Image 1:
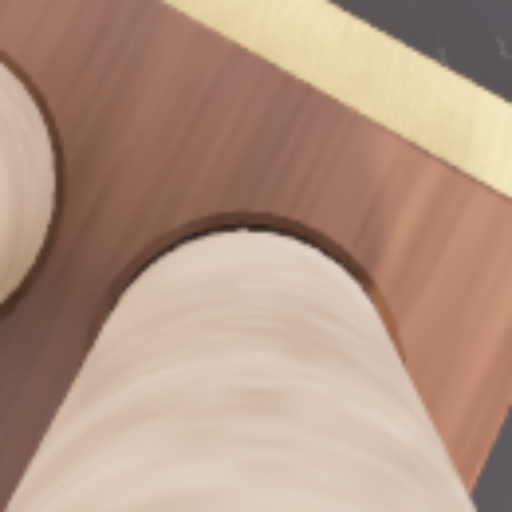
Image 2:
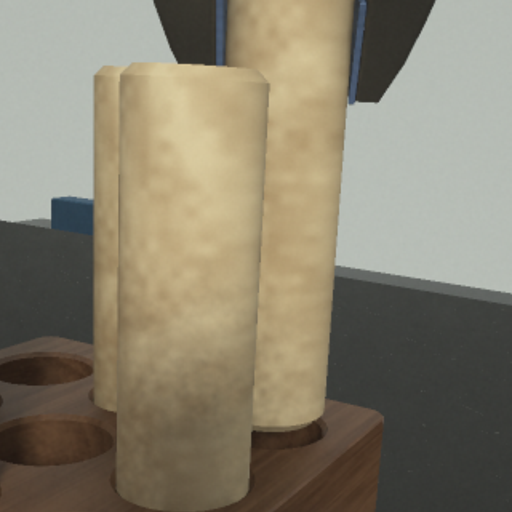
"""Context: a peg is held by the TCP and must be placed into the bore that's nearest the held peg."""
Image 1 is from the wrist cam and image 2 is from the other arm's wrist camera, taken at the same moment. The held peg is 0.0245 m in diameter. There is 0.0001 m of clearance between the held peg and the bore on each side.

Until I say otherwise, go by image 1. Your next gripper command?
It's lined up and straight, so slide it straight in.
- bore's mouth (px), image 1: [242, 387]
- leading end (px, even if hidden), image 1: [243, 392]
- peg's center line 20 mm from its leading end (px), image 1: [243, 446]
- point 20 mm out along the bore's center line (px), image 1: [241, 439]
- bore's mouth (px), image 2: [266, 424]
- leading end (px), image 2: [267, 413]
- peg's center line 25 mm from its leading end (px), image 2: [273, 302]
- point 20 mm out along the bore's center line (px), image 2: [271, 336]
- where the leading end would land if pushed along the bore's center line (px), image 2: [266, 424]
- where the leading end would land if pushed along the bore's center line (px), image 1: [243, 387]
